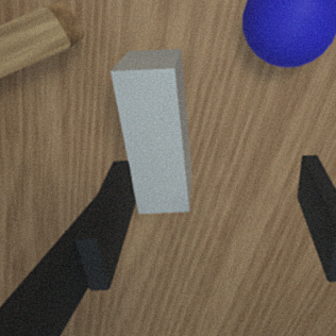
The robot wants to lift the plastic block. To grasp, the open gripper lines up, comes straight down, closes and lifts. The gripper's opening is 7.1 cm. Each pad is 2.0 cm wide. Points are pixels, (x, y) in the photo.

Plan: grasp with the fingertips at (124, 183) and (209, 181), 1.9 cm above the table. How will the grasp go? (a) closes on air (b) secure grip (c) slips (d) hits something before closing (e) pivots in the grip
b
